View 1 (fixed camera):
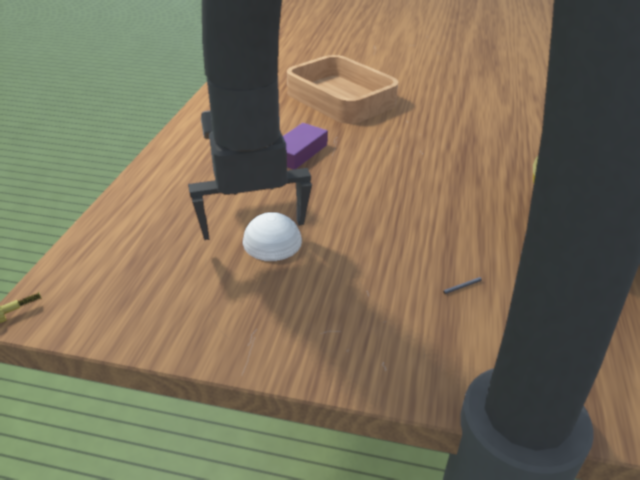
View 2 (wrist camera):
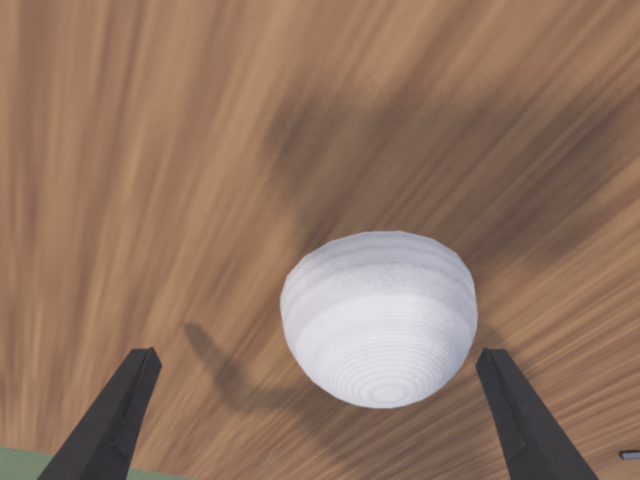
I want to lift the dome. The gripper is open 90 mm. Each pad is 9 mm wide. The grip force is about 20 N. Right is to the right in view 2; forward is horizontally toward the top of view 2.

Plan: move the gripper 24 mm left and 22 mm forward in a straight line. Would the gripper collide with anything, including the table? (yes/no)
yes
